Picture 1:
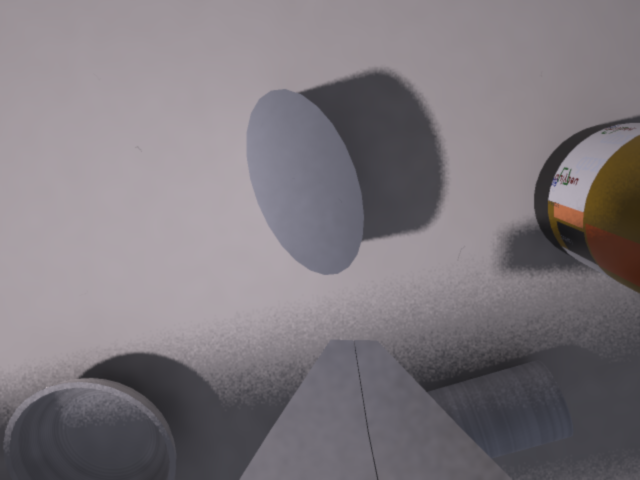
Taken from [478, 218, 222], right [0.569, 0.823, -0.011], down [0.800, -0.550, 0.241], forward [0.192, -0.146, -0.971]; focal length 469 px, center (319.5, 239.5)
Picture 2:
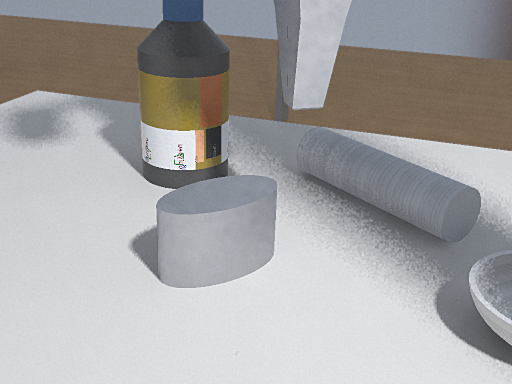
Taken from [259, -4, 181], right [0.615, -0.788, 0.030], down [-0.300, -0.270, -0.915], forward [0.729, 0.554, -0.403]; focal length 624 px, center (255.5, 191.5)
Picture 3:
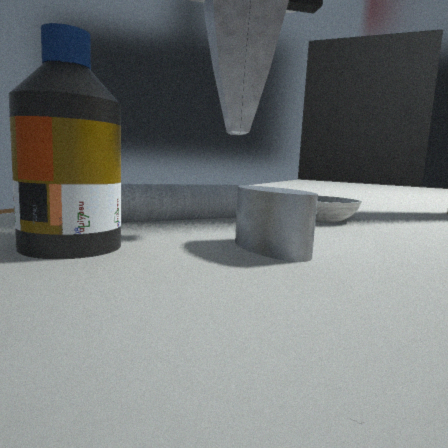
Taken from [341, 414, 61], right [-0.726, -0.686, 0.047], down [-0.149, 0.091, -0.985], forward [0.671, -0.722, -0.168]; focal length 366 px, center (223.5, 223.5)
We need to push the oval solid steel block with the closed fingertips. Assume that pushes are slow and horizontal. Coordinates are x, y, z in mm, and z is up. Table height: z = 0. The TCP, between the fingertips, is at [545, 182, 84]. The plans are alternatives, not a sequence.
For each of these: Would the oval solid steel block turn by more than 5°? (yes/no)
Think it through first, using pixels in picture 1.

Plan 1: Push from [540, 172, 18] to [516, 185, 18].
Center of mass: [308, 179]
Path: [320, 294] to [313, 237]
The line of the push goes through the center of mass.
That leaves almost no lever to turn it.
Answer: no

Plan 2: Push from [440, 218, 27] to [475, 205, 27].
Center of mass: [308, 179]
Path: [268, 39] to [295, 135]
The line of the push goes through the center of mass.
That leaves almost no lever to turn it.
Answer: no
